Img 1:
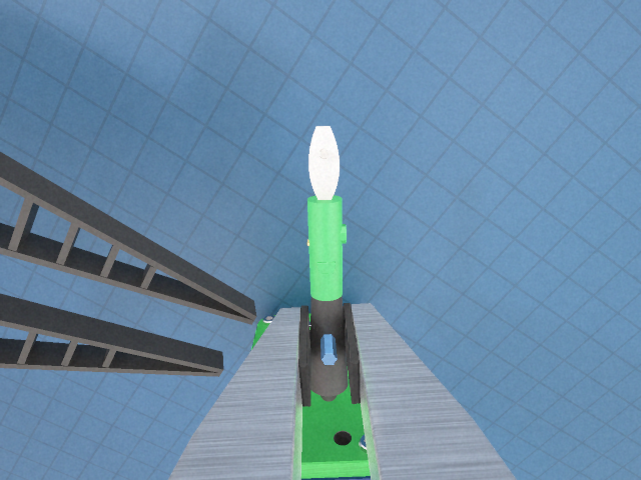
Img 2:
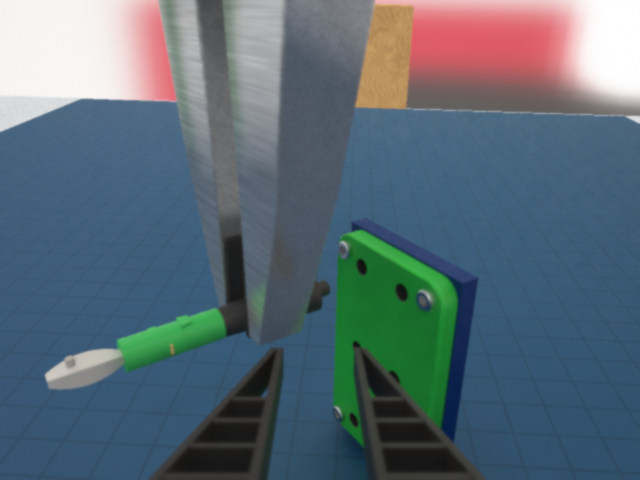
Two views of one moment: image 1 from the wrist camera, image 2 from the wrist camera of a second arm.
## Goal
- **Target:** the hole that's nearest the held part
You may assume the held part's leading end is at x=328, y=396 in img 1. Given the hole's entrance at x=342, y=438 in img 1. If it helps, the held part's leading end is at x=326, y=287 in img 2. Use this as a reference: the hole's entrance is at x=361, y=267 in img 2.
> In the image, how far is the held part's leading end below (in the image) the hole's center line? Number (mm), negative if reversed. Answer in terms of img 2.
2.7
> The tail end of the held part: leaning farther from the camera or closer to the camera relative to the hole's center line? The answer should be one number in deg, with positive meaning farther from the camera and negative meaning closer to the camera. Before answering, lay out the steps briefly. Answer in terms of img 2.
Tip at x=326, y=287
50 mm back along its center line: x=160, y=343
If it were straight, that would be at x=161, y=339
The difference has a component of 2.2 px farther from the camera
At about 0.93 px/mm, that's 2.2 / 0.93 = 2.4 mm
Its tail end leans asin(2.4 / 50) = 3° that way, so its tip points closer to the camera
=> 3
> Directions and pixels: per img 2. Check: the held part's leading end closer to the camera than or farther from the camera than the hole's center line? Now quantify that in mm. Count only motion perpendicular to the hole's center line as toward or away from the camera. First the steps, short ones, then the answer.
Img 2: tip at x=326, y=287, hole at x=361, y=267
Img 1: tip at x=328, y=396, hole at x=342, y=438
Let g be the gap along the axis, d the offset away from img 2's camera, and s the offset downward in img 2
s ≈ 2.7 mm
In img 2 it looks 11.8 mm out along the axis: 0.83 g + 0.56 d - 0.01 s = 11.8
In img 1 it looks -3.5 mm across the axis (right is positive): 0.82 d - 0.57 s = -3.5
Solving: g = 15.9 mm, d = -2.4 mm
=> 2.4 mm closer
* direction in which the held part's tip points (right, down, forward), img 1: [0.02, 0.94, 0.35]
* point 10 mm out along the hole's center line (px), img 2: x=335, y=275
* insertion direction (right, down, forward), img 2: [0.82, -0.22, 0.52]
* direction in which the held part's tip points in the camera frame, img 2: [0.84, -0.25, 0.48]
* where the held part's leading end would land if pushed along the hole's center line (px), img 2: x=368, y=273
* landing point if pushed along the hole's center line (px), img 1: x=331, y=436
